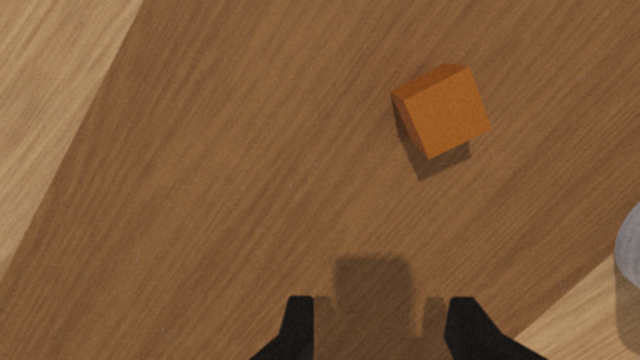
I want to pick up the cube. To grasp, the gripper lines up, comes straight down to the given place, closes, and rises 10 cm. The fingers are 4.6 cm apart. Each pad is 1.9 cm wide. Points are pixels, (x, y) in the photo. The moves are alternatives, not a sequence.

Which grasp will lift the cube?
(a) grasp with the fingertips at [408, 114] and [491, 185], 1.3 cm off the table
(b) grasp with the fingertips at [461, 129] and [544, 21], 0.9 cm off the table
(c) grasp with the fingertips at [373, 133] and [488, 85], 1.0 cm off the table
(c)

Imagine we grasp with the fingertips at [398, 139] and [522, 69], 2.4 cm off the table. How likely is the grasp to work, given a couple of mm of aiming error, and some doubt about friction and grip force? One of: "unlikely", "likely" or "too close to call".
too close to call

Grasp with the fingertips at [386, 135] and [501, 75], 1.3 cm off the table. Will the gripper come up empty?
No.

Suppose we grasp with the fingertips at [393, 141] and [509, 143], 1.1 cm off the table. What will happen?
It slips out as the fingers close.

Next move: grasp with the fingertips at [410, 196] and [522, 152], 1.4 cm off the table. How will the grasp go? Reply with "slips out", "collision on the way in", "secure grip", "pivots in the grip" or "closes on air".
closes on air

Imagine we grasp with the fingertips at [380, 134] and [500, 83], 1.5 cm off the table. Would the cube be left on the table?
No.

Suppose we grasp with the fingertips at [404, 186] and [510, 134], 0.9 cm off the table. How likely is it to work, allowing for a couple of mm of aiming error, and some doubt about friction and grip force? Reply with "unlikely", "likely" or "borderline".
unlikely
